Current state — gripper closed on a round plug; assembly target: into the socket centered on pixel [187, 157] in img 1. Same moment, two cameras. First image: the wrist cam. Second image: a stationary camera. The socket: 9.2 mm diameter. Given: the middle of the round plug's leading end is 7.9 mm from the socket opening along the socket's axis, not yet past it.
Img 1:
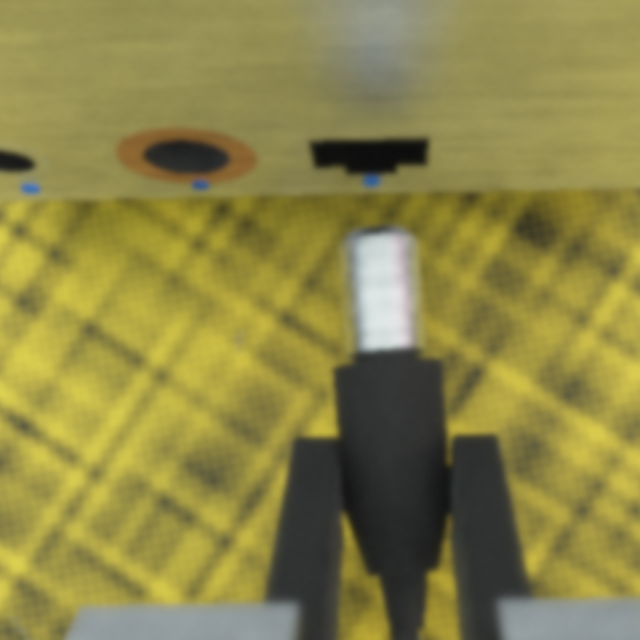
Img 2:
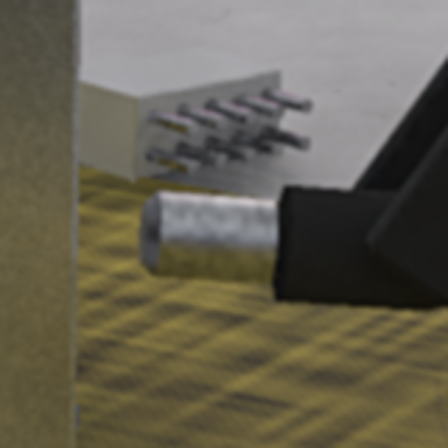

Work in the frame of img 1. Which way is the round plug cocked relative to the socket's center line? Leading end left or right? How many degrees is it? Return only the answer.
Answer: 4 degrees left
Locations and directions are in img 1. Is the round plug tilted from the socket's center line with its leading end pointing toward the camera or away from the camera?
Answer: toward
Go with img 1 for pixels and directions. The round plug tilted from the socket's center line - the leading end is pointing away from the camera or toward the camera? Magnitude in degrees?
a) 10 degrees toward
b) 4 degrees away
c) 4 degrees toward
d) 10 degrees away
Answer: c
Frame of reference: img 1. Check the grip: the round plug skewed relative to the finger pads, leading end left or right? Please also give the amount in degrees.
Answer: 3 degrees left
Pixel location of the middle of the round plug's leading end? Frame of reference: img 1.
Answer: [377, 232]
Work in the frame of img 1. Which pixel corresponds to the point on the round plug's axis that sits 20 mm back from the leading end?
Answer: [391, 421]
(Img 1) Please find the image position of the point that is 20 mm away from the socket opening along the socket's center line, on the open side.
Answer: [187, 346]
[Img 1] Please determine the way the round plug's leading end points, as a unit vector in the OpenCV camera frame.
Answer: [-0.08, -1.00, -0.01]
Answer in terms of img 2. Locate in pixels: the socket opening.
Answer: [68, 273]
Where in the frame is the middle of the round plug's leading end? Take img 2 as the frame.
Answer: [142, 233]
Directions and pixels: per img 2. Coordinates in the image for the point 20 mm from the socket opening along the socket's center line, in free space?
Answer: [283, 274]
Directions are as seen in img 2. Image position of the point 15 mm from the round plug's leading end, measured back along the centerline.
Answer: [291, 244]
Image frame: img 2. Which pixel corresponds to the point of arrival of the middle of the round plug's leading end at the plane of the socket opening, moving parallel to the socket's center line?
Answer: [63, 233]
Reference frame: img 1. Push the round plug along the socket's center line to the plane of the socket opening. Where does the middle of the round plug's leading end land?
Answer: [376, 160]
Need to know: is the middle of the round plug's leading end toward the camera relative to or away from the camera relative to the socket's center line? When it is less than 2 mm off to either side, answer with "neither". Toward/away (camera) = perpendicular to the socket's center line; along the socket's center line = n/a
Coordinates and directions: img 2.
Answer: away
